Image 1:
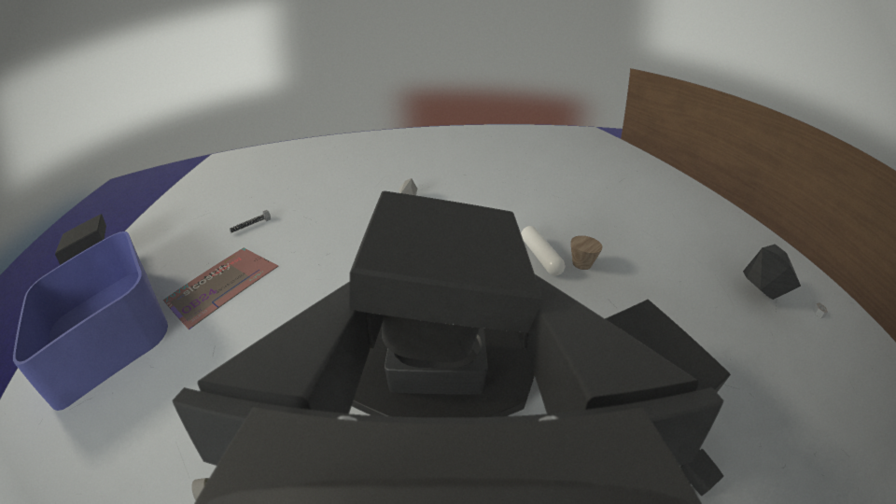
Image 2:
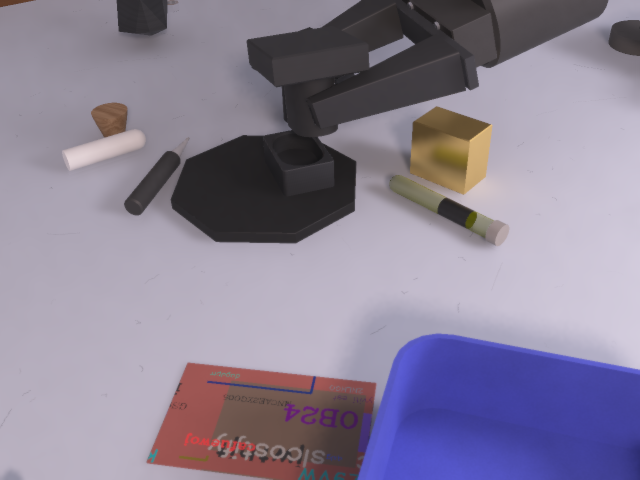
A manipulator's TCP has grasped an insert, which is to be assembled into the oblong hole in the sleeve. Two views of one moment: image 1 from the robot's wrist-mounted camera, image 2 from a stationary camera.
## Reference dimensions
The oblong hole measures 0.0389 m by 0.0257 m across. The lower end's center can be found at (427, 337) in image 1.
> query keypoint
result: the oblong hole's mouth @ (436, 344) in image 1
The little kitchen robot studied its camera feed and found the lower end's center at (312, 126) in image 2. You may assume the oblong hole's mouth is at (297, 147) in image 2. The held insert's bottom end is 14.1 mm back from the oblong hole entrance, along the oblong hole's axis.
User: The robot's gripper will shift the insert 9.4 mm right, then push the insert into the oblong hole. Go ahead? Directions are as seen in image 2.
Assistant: Not yet. That move goes the wrong way. Tilt the insert's top 3 degrees right and 10 degrees closer to the camera, pivoting on its lower end. Shift the insert 9.4 mm left. Then guide it straight in.

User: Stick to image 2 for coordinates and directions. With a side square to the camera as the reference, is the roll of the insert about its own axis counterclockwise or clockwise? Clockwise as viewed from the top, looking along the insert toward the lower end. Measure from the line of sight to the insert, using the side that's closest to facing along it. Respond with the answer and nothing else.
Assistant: Counterclockwise

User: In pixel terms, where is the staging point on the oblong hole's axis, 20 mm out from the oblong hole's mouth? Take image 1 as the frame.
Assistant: (435, 312)

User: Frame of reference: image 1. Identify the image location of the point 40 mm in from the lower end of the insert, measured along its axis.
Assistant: (444, 257)

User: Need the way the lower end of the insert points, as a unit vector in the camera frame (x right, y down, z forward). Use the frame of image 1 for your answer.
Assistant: [-0.18, 0.83, 0.54]

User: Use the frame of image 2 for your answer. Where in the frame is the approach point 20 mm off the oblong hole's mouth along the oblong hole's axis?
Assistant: (295, 117)

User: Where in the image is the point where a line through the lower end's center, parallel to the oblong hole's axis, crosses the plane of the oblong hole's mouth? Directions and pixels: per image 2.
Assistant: (313, 147)

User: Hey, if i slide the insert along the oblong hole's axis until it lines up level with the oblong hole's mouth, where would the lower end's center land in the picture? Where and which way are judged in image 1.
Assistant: (429, 359)

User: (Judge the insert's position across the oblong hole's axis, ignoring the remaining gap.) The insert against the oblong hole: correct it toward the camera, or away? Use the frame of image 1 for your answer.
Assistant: away

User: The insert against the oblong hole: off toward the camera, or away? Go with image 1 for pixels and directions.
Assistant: toward the camera
